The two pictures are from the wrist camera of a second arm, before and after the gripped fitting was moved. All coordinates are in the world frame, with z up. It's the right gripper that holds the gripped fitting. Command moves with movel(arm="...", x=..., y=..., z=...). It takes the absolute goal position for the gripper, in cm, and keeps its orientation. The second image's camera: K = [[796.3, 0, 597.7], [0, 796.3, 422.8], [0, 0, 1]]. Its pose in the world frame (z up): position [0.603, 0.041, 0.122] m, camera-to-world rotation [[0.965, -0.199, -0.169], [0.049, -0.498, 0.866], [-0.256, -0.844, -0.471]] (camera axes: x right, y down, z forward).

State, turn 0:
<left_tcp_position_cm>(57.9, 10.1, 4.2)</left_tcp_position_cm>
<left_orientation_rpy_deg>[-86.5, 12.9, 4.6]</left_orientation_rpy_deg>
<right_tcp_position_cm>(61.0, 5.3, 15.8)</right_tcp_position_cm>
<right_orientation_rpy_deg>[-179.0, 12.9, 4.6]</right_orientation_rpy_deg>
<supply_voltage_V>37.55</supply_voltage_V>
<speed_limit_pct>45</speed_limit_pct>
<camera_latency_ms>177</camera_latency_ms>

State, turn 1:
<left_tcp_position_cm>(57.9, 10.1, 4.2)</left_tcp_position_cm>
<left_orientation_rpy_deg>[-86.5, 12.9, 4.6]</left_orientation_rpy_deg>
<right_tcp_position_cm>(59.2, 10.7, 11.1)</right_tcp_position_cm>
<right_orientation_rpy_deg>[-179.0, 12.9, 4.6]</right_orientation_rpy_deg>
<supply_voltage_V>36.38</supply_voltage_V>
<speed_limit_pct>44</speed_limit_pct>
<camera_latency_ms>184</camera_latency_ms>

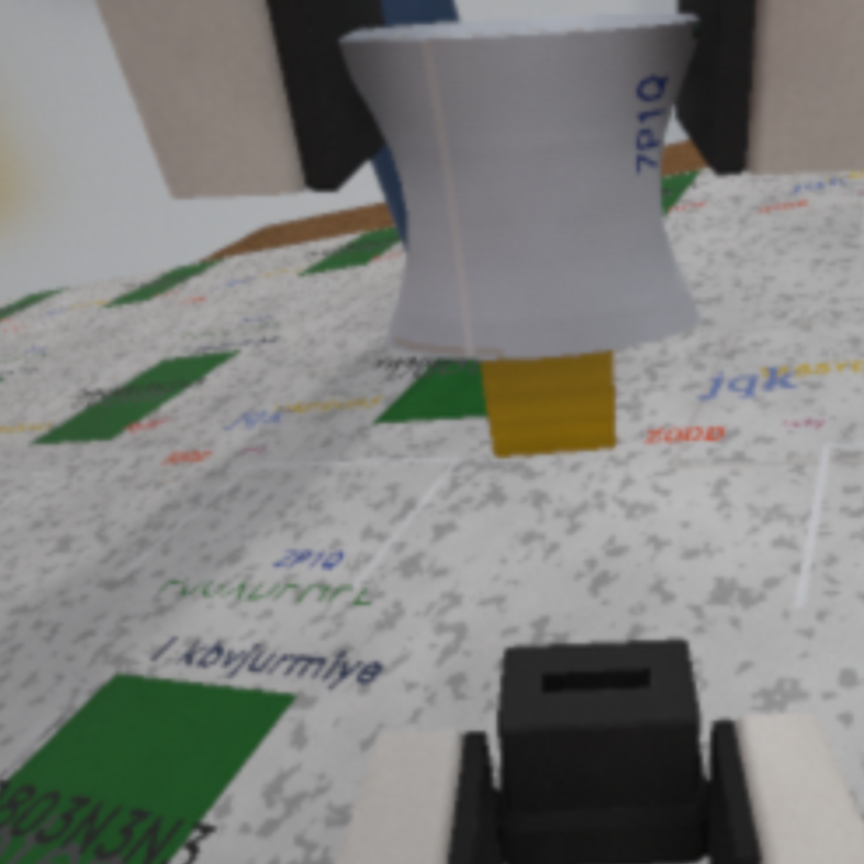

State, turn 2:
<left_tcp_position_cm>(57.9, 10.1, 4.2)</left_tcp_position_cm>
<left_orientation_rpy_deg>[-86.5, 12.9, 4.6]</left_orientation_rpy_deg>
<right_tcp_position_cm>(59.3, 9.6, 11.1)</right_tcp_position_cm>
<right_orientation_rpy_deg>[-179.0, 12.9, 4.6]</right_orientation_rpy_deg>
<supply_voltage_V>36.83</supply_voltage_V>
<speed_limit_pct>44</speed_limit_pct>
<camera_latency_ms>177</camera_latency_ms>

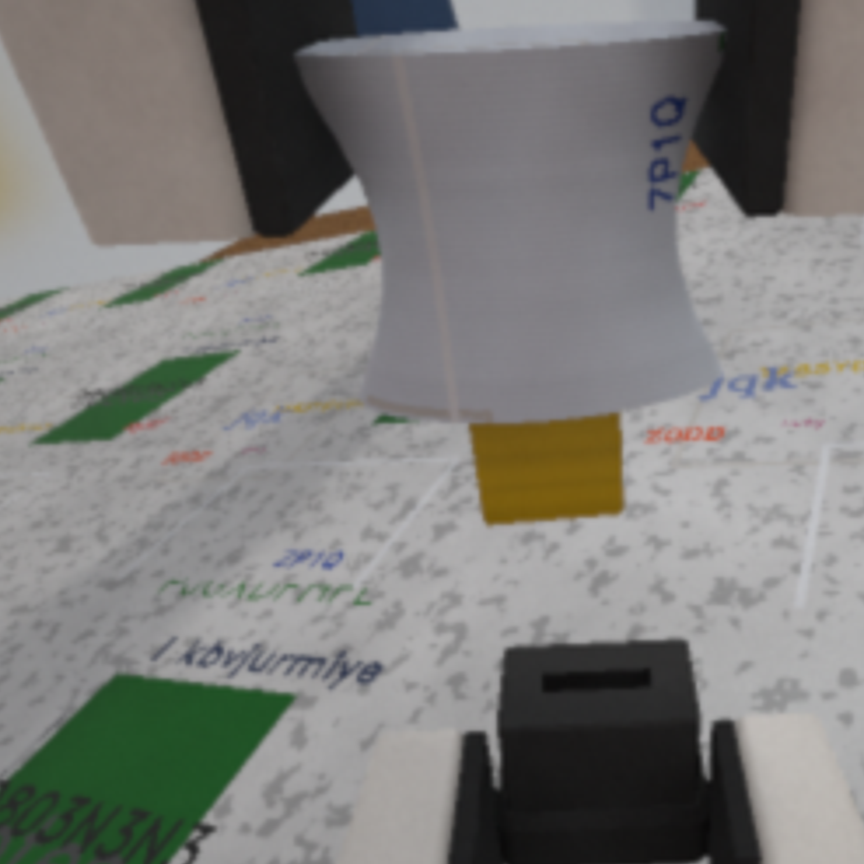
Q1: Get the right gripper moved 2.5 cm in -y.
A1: movel(arm="right", x=59.3, y=7.1, z=11.1)

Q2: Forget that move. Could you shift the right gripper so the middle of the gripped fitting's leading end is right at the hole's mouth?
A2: movel(arm="right", x=58.9, y=10.3, z=8.3)

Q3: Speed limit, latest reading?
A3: 44%
